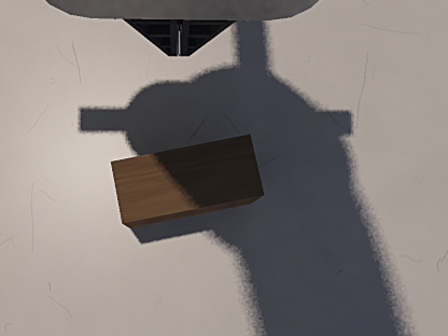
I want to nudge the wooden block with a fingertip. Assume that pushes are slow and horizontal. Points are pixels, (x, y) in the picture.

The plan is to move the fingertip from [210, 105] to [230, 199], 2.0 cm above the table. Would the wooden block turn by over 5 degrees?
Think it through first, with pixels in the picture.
In the picture, it goes mostly down.
The center of mass is at [186, 184].
The push's line passes right of the center of mass.
Pushing down, right of the center of mass, turns it clockwise.
Answer: Yes.
